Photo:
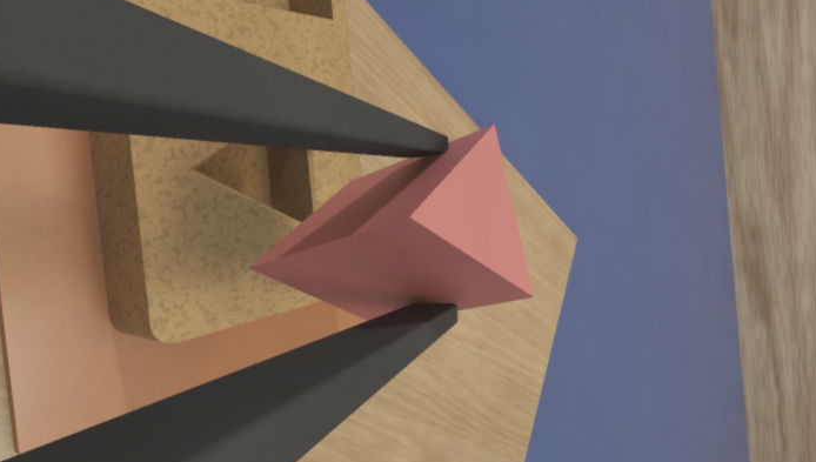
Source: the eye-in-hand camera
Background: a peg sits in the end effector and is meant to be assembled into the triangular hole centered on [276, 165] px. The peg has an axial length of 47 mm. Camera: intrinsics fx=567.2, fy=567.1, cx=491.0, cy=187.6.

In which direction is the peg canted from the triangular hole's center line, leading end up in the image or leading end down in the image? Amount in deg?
down, 12°
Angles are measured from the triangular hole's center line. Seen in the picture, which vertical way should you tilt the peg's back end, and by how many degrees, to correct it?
Down, 12°
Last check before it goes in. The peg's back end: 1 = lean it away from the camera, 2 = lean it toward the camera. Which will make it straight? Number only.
2
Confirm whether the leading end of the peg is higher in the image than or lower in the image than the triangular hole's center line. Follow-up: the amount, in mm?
lower, 24 mm
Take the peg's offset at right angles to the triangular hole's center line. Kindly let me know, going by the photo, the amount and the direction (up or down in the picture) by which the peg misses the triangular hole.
Down, 24 mm
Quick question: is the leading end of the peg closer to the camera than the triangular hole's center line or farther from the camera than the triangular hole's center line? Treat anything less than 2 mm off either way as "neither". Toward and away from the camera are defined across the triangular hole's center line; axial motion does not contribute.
closer
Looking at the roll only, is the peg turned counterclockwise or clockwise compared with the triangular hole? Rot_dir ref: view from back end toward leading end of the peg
clockwise
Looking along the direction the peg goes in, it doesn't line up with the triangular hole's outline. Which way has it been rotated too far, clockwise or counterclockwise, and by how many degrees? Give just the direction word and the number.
clockwise 4
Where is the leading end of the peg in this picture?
[330, 256]
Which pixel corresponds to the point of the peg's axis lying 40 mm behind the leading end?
[457, 219]
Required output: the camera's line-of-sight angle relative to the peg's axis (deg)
40°
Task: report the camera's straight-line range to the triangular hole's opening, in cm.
16.9 cm
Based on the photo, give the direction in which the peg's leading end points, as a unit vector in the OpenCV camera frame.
[-0.80, 0.26, 0.54]
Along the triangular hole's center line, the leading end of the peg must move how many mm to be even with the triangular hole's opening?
27 mm
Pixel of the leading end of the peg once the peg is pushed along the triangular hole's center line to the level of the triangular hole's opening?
[266, 254]
